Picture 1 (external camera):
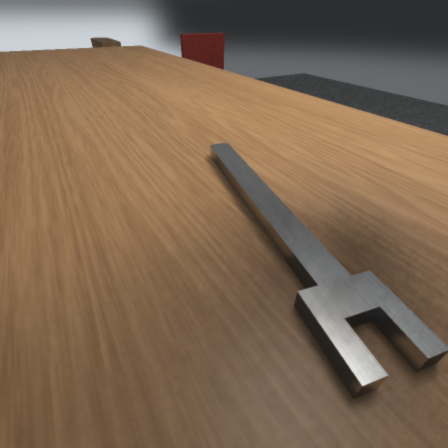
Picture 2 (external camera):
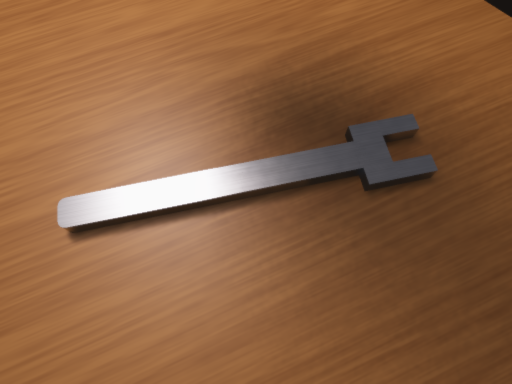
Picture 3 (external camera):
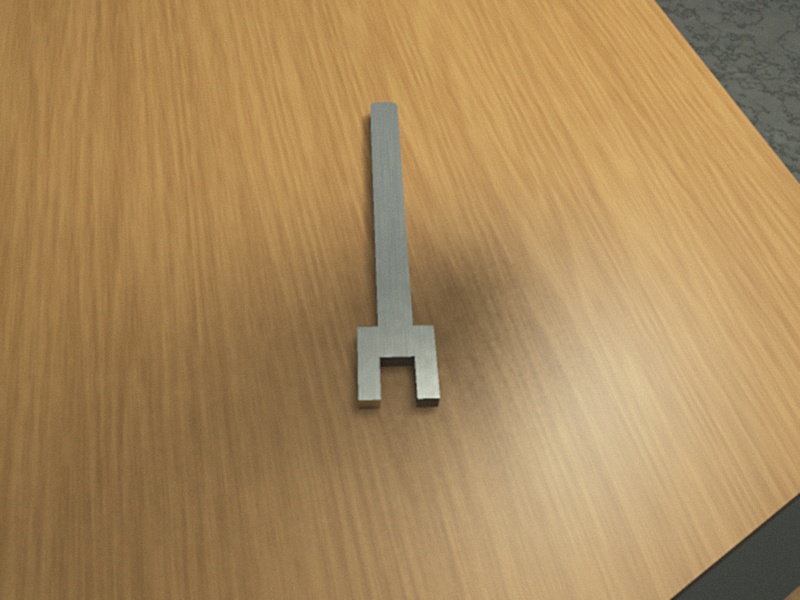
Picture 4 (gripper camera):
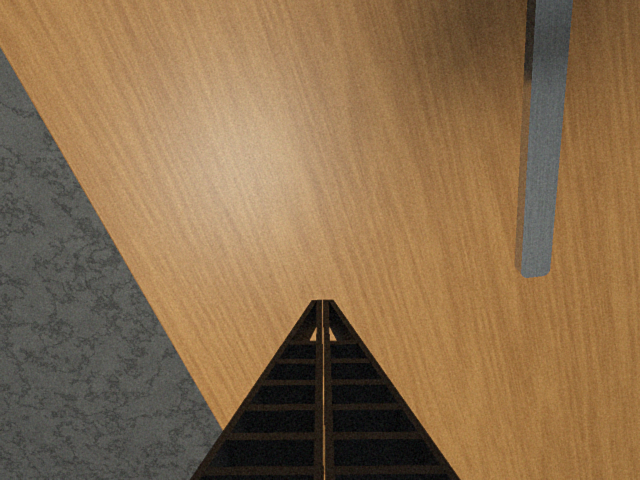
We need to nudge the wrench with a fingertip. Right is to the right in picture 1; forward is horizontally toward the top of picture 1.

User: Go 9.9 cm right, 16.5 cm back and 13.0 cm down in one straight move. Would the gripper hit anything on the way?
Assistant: No.
